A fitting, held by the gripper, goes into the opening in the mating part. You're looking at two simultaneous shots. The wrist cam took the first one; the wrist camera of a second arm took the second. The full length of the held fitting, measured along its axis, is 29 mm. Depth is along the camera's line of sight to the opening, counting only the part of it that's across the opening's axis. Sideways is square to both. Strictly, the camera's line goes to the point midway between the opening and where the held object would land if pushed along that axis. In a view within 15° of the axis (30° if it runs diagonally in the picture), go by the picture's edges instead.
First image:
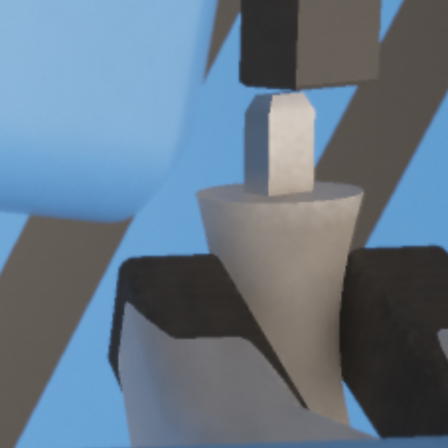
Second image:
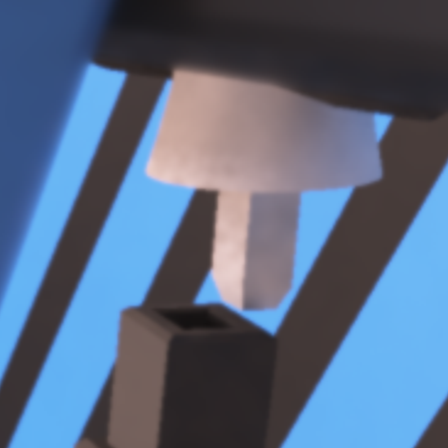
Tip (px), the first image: (279, 93)
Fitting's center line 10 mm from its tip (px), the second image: (265, 126)
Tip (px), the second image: (249, 304)
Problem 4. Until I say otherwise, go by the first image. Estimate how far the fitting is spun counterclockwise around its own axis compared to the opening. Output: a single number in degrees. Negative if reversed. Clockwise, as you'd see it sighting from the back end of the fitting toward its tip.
0
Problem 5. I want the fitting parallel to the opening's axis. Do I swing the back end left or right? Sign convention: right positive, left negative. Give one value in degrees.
-1
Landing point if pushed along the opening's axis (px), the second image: (247, 317)
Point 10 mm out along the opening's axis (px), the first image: (302, 219)
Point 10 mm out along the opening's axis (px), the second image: (216, 141)
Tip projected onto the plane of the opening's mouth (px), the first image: (279, 83)
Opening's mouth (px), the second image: (197, 318)
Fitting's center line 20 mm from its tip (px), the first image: (276, 350)
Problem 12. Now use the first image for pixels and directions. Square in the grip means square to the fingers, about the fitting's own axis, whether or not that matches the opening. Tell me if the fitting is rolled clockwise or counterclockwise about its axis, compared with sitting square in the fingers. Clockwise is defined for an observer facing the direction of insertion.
Clockwise
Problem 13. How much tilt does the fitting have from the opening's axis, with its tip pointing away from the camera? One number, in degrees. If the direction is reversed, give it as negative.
0
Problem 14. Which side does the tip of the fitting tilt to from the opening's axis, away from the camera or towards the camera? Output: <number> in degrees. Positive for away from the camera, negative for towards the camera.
0
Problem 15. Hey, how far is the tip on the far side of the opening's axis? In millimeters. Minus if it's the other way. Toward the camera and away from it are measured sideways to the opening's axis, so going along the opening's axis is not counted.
+2
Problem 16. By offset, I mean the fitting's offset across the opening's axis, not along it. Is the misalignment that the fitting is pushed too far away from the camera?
Yes
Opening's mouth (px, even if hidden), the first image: (307, 85)
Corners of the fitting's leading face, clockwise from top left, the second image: (222, 299), (255, 298), (276, 309), (242, 311)
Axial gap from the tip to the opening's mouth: 1 mm
